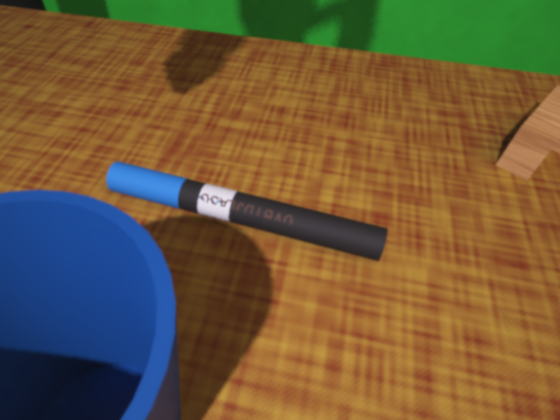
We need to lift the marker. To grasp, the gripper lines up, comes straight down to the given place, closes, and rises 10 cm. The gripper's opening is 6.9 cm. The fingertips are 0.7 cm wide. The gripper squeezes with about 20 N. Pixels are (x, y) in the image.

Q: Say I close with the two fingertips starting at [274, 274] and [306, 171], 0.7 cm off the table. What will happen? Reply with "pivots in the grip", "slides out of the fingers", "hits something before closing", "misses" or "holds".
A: holds
